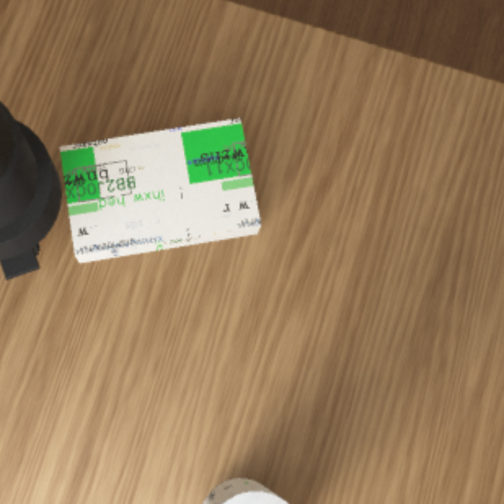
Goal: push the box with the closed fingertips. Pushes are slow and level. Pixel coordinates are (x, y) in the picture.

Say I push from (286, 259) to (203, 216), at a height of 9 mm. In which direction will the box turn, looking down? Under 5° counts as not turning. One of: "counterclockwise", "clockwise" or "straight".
counterclockwise
